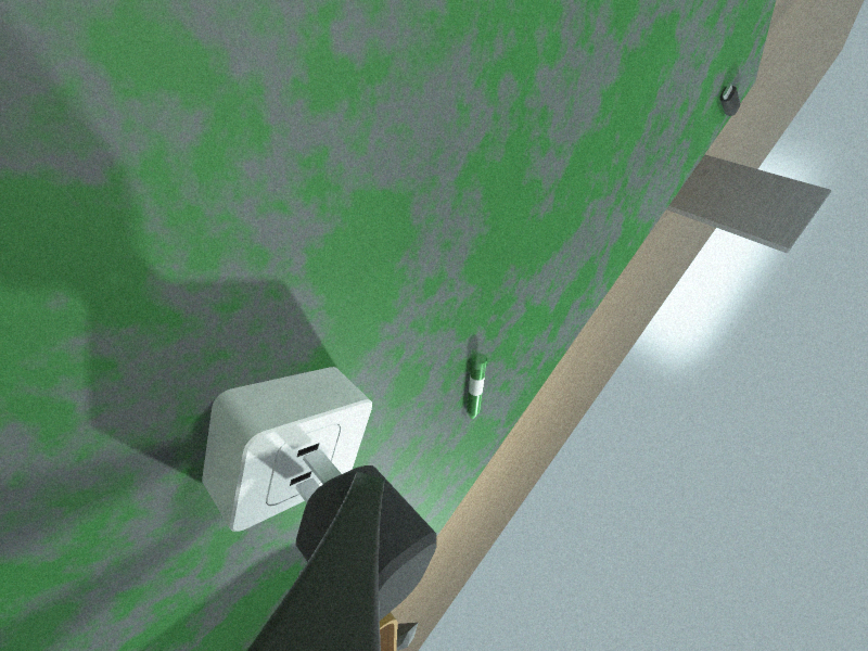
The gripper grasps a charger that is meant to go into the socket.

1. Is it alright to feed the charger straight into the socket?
Yes. It's lined up and straight, so push it straight in.

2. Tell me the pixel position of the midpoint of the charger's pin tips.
[307, 468]

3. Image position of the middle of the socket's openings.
[304, 464]

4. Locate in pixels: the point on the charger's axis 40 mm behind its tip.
[385, 564]

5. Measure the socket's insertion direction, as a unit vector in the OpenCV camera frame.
[-0.69, -0.50, 0.52]

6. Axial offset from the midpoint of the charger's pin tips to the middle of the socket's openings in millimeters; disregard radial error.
1.8 mm

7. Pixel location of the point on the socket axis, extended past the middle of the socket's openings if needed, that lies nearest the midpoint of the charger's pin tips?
[307, 468]

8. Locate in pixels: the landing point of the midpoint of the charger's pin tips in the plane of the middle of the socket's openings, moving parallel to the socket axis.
[304, 464]
